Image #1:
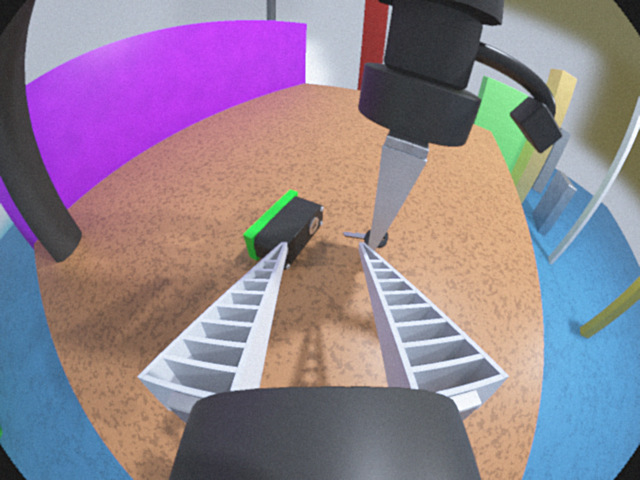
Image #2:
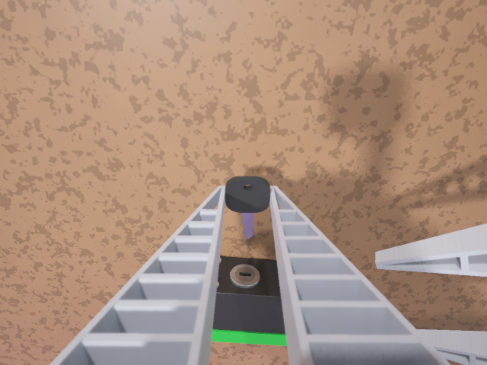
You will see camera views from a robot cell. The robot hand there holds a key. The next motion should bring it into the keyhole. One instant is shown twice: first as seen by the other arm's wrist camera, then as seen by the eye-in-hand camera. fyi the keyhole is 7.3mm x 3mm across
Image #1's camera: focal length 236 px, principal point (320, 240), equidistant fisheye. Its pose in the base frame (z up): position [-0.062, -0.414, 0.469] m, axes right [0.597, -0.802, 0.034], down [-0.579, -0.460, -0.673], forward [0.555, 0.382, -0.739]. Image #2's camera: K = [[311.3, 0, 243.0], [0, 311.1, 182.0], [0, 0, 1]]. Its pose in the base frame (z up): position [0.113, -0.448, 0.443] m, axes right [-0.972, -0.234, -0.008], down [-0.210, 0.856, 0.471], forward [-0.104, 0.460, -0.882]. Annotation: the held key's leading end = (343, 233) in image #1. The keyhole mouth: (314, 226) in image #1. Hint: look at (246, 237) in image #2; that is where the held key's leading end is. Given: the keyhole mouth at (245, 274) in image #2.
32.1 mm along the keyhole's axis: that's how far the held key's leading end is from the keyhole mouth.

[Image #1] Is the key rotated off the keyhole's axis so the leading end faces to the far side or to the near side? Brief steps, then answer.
If it were straight, the key would be seen about 78° from end-on
It's seen about 71° from end-on
Its rear end leans 78 - 71 = 7° to the near side, so its leading end points to the far side
So: far side
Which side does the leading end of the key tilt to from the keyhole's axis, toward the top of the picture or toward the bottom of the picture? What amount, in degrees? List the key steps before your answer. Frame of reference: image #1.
Leading end at (343, 233)
30 mm back along its center line: (372, 237)
If it were straight, that would be at (371, 244)
The difference has a component of 6.9 px toward the top of the picture
At about 1.04 px/mm, that's 6.9 / 1.04 = 6.6 mm
Its rear end leans asin(6.6 / 30) = 13° that way, so its leading end points toward the bottom of the picture
So: 13° down
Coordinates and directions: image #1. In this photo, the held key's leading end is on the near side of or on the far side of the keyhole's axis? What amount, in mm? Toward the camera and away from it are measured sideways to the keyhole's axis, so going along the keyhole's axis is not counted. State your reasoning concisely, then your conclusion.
Image #1: leading end at (343, 233), keyhole at (314, 226)
Image #2: leading end at (246, 237), keyhole at (245, 274)
Let g be the gap along the axis, d the offset away from image #1's camera, and s the offset downward in image #1
s ≈ -3.8 mm
In image #1 it looks 29.7 mm out along the axis: 0.94 g + 0.34 d = 29.7
In image #2 it looks -1.5 mm across the axis (right is positive): -0.74 d + 0.68 s = -1.5
Solving: g = 32.1 mm, d = -1.5 mm
So: 1.5 mm to the near side
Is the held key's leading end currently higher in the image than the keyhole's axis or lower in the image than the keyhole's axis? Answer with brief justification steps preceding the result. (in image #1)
Leading end at (343, 233), keyhole at (314, 226)
Gap along the axis ≈ 32.1 mm
Pushed straight in, it lands at (315, 222)
Its miss has a component of 3.7 px toward the top of the picture
Scale that way ≈ 0.96 px/mm
Offset = 3.7 / 0.96 = 3.9 mm
So: higher
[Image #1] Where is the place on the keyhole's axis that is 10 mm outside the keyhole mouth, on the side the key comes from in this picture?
(322, 229)
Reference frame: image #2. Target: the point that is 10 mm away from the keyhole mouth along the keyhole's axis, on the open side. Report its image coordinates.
(246, 262)
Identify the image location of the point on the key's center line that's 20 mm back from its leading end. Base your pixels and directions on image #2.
(247, 213)
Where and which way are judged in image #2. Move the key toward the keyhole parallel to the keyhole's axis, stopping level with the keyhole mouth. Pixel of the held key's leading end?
(242, 278)
